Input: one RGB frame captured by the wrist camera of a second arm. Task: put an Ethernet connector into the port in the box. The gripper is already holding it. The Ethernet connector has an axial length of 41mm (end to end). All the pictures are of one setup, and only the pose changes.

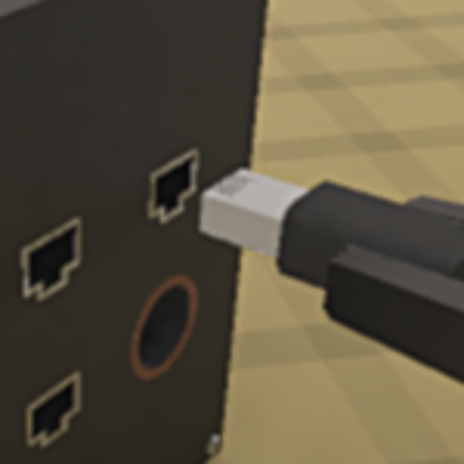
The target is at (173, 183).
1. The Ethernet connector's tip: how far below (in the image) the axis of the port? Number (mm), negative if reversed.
0.0
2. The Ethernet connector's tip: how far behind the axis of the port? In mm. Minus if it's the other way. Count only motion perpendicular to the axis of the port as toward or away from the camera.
0.0
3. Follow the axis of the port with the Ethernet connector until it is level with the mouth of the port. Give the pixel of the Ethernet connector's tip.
(173, 183)
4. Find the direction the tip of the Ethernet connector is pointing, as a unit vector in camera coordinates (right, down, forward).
[-0.75, -0.37, 0.55]
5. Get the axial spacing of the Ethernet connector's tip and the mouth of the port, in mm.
9.5 mm

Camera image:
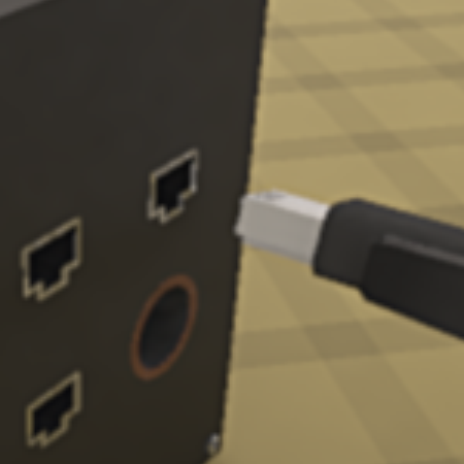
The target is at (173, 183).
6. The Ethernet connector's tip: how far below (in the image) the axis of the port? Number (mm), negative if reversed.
0.0
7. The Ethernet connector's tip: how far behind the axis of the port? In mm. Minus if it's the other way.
13.7
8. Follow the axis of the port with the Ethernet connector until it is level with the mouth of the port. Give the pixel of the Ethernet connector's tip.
(209, 195)
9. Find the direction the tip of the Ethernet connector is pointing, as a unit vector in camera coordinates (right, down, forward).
[-0.77, -0.35, 0.53]
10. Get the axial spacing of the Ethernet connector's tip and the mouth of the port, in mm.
9.5 mm

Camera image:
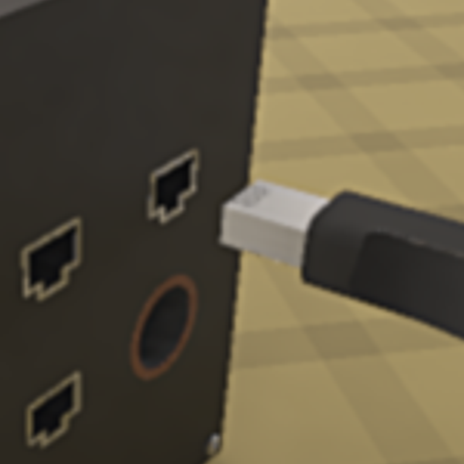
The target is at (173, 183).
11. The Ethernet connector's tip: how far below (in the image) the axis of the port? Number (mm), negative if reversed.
0.7
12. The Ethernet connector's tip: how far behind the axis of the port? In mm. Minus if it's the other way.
3.8
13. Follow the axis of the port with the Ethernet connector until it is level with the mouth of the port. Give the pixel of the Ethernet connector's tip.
(182, 190)
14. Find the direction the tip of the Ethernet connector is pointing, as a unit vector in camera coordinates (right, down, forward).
[-0.78, -0.35, 0.52]
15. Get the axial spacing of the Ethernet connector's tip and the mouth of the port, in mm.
11.5 mm

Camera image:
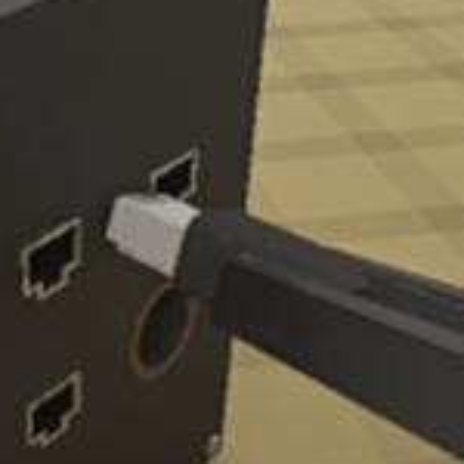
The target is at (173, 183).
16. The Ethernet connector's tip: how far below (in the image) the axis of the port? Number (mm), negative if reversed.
7.0
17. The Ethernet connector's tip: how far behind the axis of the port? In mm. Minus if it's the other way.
-11.7
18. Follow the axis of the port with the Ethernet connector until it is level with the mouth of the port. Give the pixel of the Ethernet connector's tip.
(124, 211)
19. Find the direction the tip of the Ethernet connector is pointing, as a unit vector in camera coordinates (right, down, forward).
[-0.66, -0.43, 0.62]
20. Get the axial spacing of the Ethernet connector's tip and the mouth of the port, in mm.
2.0 mm

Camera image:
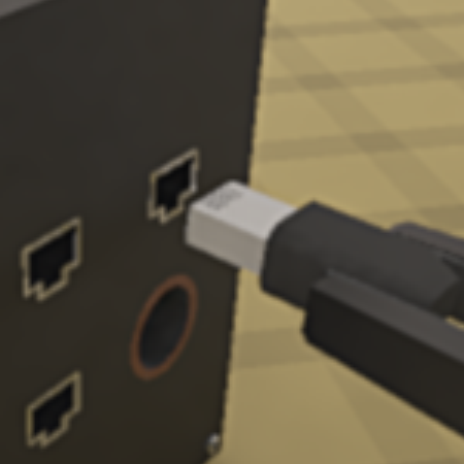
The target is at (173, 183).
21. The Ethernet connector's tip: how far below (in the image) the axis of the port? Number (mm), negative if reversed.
2.5
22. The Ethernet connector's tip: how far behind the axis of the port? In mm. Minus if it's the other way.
-1.2
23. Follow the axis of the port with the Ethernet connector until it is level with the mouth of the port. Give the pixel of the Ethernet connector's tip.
(165, 196)
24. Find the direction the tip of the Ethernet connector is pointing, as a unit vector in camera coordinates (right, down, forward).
[-0.73, -0.44, 0.53]
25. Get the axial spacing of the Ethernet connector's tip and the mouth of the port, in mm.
8.7 mm

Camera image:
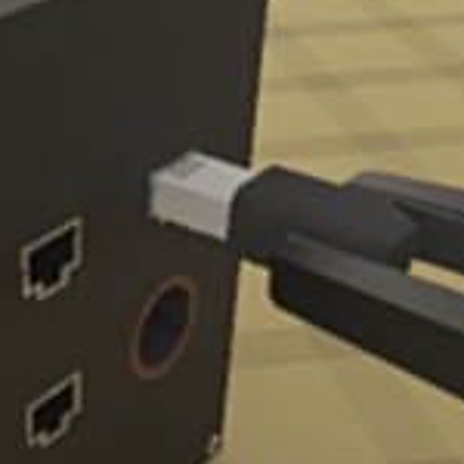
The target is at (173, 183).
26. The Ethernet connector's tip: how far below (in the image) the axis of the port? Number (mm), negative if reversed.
-0.1
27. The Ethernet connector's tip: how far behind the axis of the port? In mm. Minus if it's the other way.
0.0
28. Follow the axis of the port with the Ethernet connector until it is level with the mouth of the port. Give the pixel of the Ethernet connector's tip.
(173, 182)
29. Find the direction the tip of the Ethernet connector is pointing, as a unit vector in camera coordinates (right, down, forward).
[-0.75, -0.38, 0.55]
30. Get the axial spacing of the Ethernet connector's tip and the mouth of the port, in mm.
0.2 mm

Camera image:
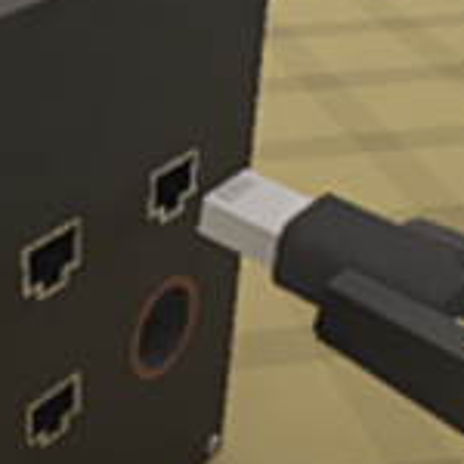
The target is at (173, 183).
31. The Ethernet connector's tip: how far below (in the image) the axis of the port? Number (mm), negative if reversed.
0.0
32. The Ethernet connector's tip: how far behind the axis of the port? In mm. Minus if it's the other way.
0.0
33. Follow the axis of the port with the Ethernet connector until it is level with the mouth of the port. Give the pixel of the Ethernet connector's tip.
(173, 183)
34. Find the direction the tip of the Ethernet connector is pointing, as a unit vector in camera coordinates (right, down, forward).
[-0.71, -0.48, 0.51]
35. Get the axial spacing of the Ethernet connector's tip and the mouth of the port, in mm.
9.8 mm

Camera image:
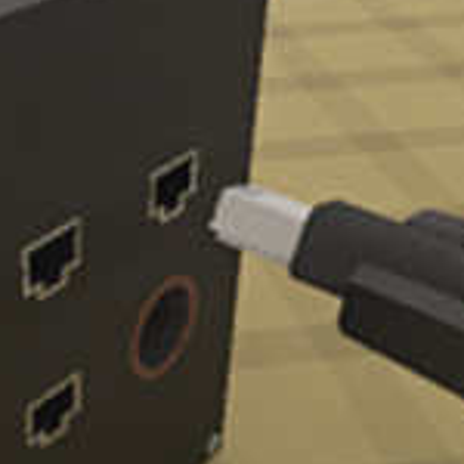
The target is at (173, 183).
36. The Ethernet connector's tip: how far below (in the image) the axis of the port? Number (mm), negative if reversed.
0.4
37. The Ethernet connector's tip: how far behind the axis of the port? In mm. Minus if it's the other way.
4.4
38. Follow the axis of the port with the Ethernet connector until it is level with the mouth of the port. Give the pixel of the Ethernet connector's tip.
(184, 189)
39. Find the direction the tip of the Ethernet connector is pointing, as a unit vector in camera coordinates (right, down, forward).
[-0.79, -0.41, 0.45]
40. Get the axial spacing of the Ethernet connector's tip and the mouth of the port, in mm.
9.5 mm
